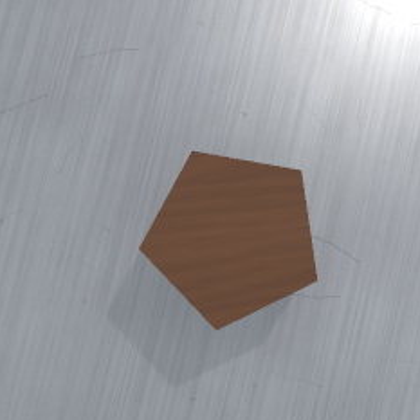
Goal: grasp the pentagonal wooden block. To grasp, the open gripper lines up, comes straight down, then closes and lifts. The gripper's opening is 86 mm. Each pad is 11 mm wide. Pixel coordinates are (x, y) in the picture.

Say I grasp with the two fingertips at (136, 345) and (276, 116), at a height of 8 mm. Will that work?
Yes
